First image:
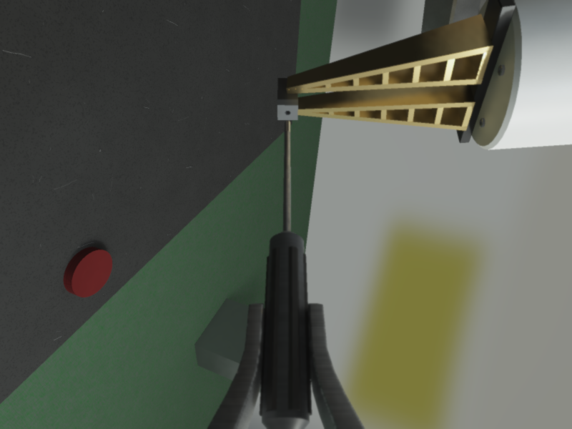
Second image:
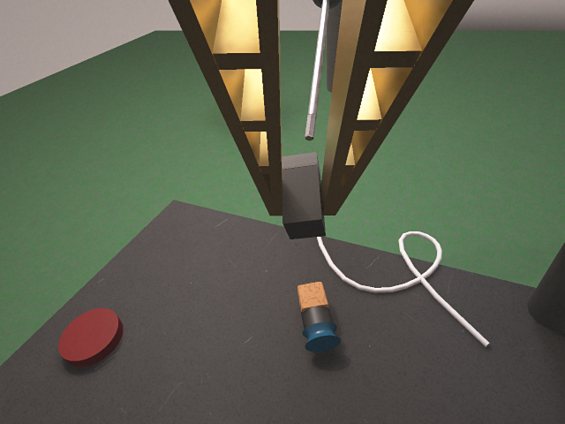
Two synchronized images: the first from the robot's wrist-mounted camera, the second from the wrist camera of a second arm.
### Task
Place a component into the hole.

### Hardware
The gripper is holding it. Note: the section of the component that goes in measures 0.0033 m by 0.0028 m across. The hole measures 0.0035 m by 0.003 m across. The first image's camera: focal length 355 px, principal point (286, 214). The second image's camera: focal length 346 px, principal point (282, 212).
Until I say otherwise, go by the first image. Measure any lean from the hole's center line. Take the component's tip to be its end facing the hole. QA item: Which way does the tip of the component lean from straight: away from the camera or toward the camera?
The tip leans 9° away from the camera.
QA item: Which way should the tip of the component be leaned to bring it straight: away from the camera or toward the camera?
The tip should be leaned 9° toward the camera.
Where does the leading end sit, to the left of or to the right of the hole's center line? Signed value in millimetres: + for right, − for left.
-0.2
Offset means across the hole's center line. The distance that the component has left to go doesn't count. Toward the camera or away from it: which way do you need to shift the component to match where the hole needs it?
Away
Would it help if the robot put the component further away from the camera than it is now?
Yes
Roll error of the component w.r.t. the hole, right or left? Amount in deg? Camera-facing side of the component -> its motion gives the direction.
Can't tell exactly from this view: somewhere between 12° left and 29° right. A closer look or another angle would help.
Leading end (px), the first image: (287, 122)
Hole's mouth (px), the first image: (287, 112)
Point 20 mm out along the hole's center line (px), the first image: (287, 138)
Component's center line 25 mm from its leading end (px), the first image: (287, 151)
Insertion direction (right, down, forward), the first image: [0.00, -0.85, 0.52]
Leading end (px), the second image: (309, 138)
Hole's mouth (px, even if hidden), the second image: (301, 165)
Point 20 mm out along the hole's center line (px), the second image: (299, 119)
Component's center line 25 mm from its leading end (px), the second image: (315, 86)
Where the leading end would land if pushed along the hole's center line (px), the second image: (311, 164)
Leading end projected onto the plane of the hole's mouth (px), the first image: (287, 108)
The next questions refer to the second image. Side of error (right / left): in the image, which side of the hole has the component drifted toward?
Right
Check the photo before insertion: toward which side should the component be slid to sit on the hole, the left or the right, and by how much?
The left, 3.1 mm
